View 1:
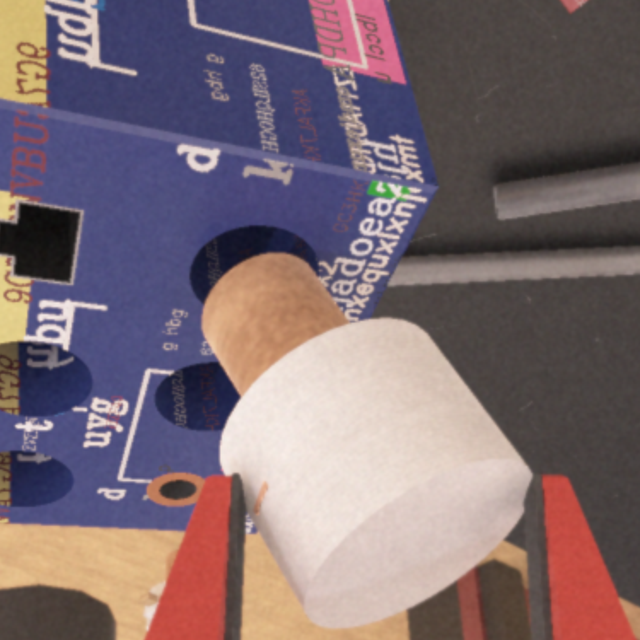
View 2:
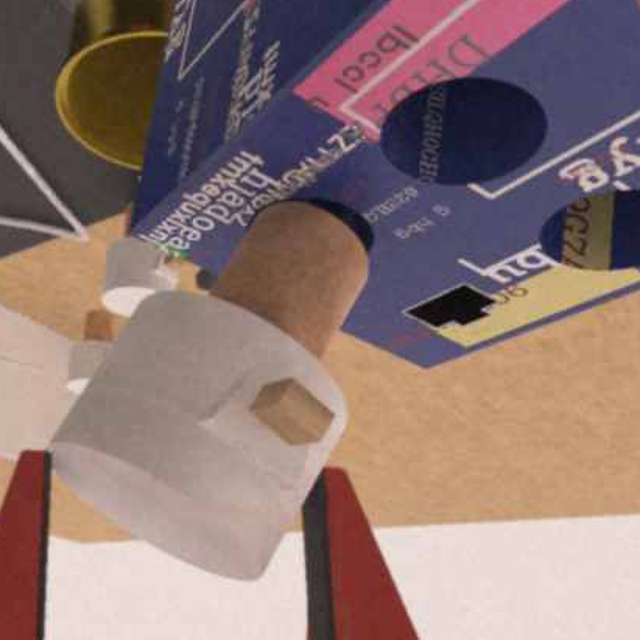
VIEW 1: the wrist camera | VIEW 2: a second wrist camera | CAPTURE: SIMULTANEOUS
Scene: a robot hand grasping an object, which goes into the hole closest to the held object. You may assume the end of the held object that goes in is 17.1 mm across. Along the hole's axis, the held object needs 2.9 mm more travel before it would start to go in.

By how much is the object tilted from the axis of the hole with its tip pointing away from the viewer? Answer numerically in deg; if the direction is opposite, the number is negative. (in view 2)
4
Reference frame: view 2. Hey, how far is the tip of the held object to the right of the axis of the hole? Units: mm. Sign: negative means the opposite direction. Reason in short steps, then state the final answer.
Tip at [312, 247], hole at [309, 236]
Gap along the axis ≈ 2.9 mm
Pushed straight in, it lands at [315, 228]
Its miss has a component of 4.7 px to the right
Scale that way ≈ 7.38 px/mm
Offset = 4.7 / 7.38 = 0.6 mm
Final answer: 0.6
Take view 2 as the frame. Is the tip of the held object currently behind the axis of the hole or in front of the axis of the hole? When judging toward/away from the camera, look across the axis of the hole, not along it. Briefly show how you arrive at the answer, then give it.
View 2: tip at [312, 247], hole at [309, 236]
View 1: tip at [257, 302], hole at [255, 275]
Let g be the gap along the axis, d the offset away from view 2's camera, and s the offset to the right in view 2
s ≈ 0.6 mm
In view 2 it looks 1.4 mm out along the axis: 0.85 g + 0.53 d = 1.4
In view 1 it looks 3.5 mm out along the axis: 0.72 g - 0.68 d + 0.15 s = 3.5
Solving: g = 2.9 mm, d = -2.0 mm
Final answer: In front
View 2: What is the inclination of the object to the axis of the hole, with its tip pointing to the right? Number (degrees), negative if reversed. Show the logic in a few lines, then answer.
Tip at [312, 247]
30 mm back along its center line: [204, 427]
If it were straight, that would be at [280, 457]
The difference has a component of 79.4 px to the left
At about 7.87 px/mm, that's 79.4 / 7.87 = 10.1 mm
Its rear end leans asin(10.1 / 30) = 20° that way, so its tip points to the right
Final answer: 20
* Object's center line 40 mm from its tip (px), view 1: [406, 527]
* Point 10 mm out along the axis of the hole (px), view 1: [263, 333]
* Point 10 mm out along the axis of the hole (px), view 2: [299, 301]
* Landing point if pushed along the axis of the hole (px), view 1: [255, 286]
